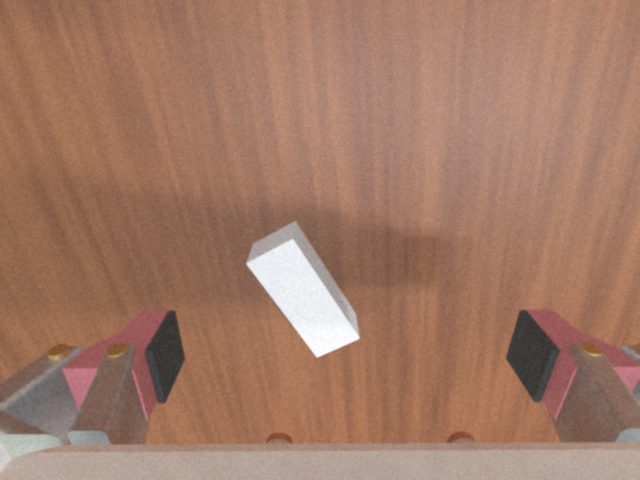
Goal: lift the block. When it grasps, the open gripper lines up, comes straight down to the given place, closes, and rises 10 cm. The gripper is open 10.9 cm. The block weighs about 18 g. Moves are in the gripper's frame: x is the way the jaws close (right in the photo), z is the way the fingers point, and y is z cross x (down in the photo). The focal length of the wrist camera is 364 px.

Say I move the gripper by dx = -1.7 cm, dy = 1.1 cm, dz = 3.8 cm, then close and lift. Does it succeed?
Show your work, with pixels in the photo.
Open fingertips: (176, 297) and (425, 297)
Their height above the table: 0.8 cm
Way in: clear.
The fingers overlap it by 1.0 cm from their tips.
Width at the pads: 3.1 cm
Once gripped, the pads press on it head-on.
Weight: about 18 g
Center of mass: (306, 291), 0.4 cm horizontally from the middle of where it's gripped
The pads can hold that.
Answer: Yes

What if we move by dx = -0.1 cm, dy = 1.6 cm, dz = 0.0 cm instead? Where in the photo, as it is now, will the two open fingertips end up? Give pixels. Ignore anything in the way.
(185, 371) and (498, 370)

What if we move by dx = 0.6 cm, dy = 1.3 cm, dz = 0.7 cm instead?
(211, 349) and (511, 348)
